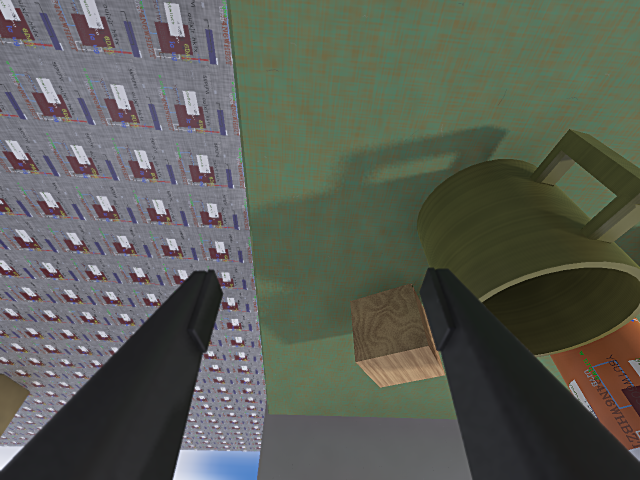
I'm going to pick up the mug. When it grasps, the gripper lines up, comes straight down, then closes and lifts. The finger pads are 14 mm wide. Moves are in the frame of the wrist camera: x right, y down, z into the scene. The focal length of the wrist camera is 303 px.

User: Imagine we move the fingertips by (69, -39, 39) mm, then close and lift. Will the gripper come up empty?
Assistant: Yes.
